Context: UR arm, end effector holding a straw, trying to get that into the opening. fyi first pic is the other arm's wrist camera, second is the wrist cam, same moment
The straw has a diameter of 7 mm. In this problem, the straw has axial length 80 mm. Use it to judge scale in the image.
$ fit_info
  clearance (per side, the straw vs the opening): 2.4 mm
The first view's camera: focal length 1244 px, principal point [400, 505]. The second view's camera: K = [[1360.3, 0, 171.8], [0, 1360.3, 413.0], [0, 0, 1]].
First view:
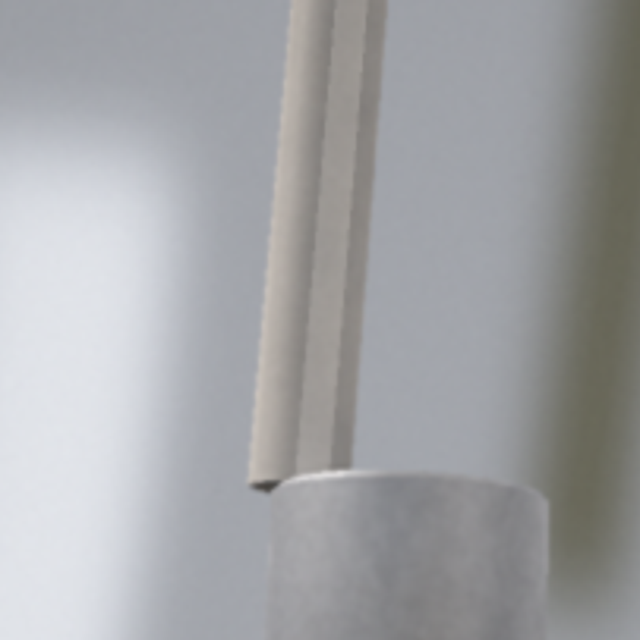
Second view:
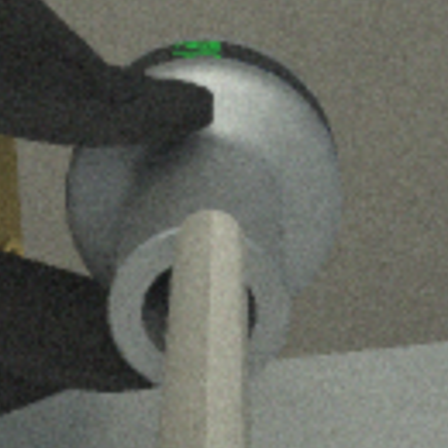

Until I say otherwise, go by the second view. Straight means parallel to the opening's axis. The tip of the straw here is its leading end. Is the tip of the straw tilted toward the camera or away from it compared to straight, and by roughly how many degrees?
Toward the camera, 2°
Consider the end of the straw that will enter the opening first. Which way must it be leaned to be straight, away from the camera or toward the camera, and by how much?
Away from the camera, 2°
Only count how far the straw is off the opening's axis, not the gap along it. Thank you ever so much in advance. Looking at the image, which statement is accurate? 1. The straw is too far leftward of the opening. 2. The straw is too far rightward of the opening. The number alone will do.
2
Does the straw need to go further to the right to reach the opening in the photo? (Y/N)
N
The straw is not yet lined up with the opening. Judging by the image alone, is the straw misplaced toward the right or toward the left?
Toward the right
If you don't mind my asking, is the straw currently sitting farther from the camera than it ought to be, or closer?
closer
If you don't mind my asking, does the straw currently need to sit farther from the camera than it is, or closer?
farther
